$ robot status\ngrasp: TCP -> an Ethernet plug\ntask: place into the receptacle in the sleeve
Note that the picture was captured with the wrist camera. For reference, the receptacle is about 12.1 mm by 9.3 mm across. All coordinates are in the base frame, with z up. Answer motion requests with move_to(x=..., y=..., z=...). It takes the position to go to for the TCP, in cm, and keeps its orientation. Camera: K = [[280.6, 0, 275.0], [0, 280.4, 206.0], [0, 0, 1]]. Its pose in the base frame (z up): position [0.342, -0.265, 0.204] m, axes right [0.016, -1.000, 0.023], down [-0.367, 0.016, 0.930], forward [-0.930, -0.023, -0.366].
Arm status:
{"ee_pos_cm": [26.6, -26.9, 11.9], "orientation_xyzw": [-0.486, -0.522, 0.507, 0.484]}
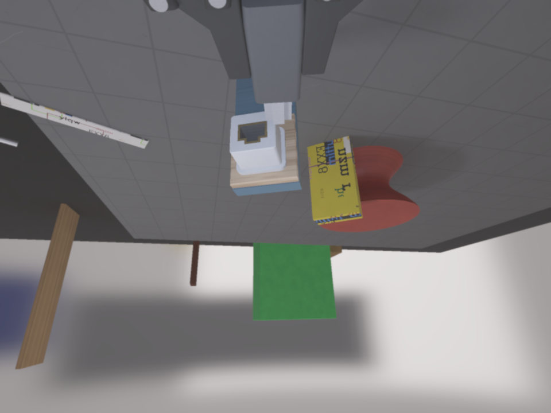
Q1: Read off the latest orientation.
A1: [-0.486, -0.522, 0.507, 0.484]
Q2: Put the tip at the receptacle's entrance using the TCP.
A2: move_to(x=26.0, y=-25.7, z=12.3)
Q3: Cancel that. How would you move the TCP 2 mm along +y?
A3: move_to(x=26.6, y=-26.7, z=11.9)
